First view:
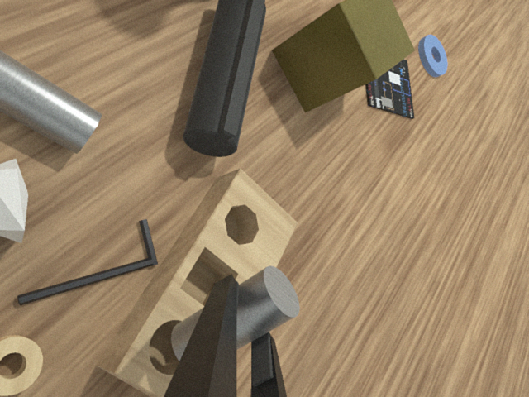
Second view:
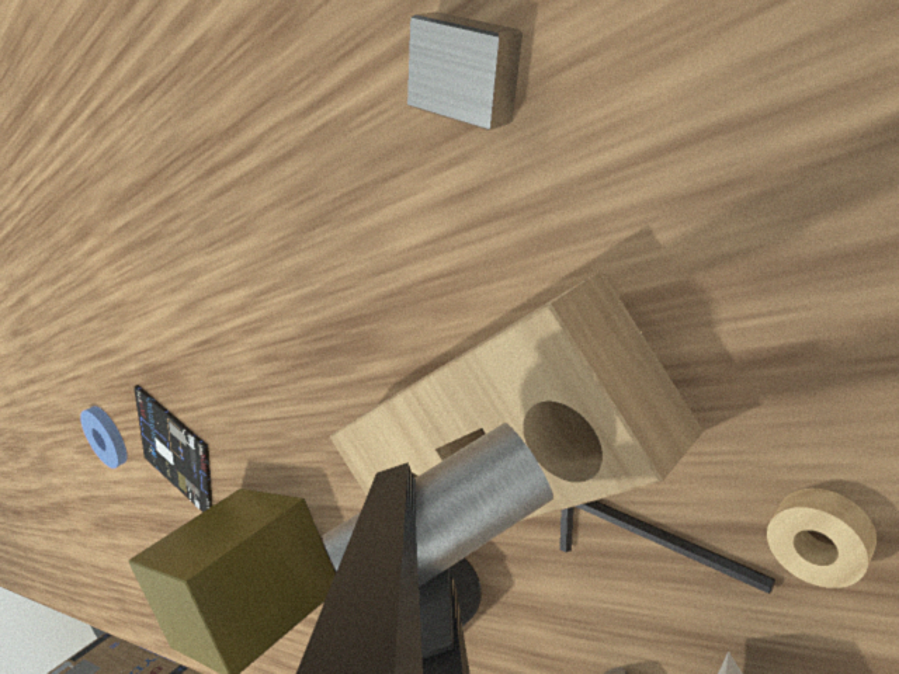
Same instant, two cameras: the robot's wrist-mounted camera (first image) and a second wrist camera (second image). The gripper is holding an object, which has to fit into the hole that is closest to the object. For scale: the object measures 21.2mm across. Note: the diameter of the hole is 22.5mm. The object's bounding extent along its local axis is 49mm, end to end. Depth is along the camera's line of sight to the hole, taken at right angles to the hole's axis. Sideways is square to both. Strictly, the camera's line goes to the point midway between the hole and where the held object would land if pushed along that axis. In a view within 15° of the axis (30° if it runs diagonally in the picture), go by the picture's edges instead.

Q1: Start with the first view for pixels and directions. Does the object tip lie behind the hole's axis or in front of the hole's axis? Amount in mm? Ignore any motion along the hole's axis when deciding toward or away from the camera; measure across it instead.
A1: 2.2 mm behind
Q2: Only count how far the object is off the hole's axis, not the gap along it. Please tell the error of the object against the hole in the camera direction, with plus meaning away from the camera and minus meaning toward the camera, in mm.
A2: +2.2 mm
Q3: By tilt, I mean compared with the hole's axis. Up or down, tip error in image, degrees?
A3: Down 31°
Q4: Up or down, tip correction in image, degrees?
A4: Up 31°
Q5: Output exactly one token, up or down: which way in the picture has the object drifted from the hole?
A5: up
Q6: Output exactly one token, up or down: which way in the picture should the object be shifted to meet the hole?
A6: down
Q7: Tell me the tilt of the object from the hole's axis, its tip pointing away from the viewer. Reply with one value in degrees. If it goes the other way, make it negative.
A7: -13
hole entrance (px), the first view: (173, 346)
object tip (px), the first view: (190, 345)
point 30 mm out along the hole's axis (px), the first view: (209, 354)
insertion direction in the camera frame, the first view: [-0.61, 0.17, 0.77]
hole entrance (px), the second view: (561, 442)
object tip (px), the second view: (527, 461)
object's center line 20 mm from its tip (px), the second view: (456, 506)
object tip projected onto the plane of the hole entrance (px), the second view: (551, 439)
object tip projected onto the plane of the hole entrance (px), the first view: (179, 343)
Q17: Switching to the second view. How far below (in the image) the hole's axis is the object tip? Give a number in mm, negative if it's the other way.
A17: -2.1
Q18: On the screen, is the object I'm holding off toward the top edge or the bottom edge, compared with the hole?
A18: top
